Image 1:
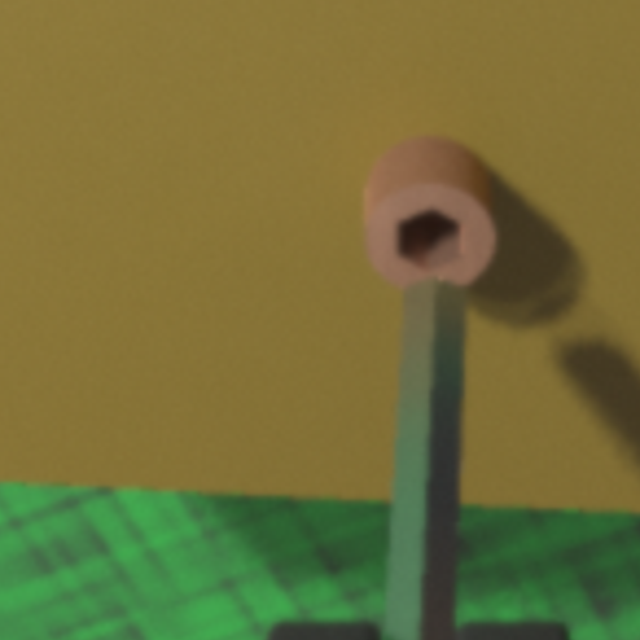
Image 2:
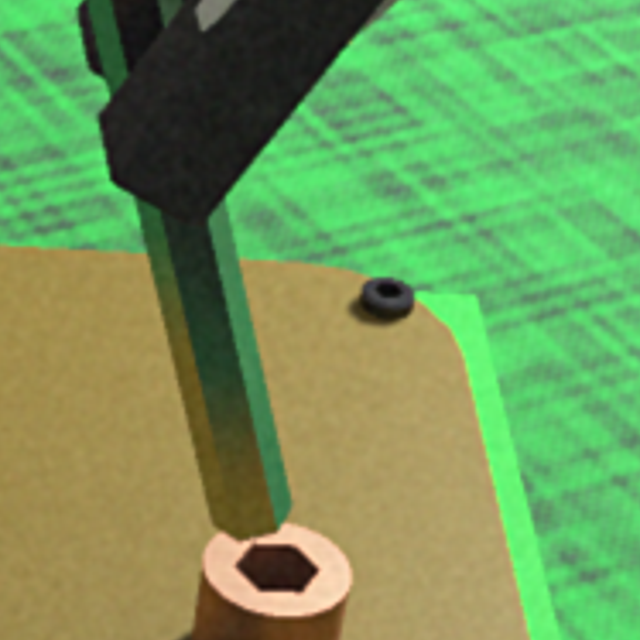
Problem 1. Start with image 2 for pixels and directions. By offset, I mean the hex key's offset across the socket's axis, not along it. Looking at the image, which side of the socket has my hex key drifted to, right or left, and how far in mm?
Left, 2.1 mm

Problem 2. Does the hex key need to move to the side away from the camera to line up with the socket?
Yes

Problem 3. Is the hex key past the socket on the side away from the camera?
No

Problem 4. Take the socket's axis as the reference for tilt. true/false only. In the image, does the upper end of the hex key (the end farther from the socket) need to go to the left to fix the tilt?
false

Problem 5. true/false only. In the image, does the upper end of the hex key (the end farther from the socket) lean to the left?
true

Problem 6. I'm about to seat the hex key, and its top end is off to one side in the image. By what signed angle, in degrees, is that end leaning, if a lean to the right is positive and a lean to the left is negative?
-17.3°
